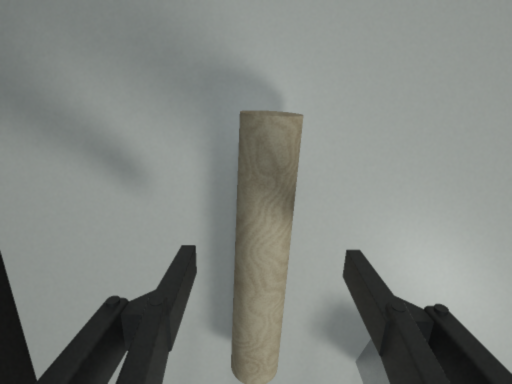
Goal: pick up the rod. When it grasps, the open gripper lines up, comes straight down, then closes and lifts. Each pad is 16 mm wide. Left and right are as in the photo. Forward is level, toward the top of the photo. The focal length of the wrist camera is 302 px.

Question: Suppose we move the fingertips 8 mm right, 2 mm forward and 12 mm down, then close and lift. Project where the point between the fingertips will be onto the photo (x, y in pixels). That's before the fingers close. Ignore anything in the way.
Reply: [285, 245]

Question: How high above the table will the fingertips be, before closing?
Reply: 29 mm

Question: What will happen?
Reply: It slips out as the fingers close.
